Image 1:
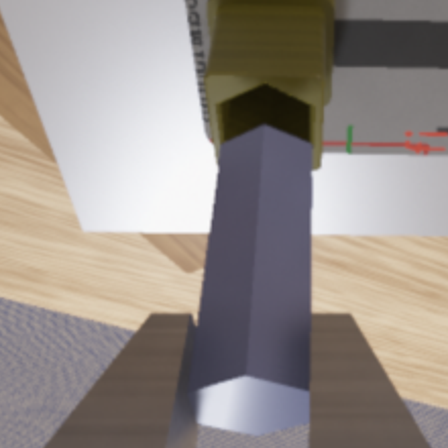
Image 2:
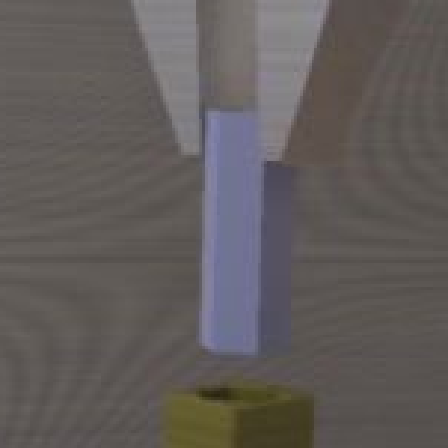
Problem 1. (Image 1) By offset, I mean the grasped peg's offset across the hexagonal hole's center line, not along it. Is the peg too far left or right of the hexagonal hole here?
right
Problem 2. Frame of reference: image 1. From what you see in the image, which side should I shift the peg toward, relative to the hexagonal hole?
The left
